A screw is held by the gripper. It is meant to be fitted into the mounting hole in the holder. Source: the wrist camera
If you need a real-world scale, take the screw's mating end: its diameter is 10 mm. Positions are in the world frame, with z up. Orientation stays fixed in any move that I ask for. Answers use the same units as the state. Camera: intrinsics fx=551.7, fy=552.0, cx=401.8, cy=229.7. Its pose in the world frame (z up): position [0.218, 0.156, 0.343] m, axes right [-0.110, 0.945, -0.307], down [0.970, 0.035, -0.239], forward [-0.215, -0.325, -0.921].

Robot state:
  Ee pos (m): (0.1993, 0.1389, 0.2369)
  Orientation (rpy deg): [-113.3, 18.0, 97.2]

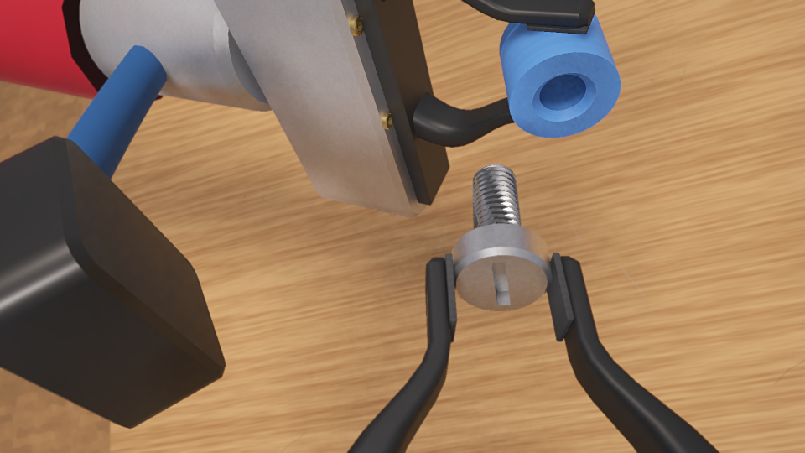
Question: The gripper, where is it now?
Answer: (0.1993, 0.1389, 0.2369)
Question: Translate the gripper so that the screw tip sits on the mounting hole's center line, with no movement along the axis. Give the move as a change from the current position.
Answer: (-0.0035, 0.0192, -0.0033)
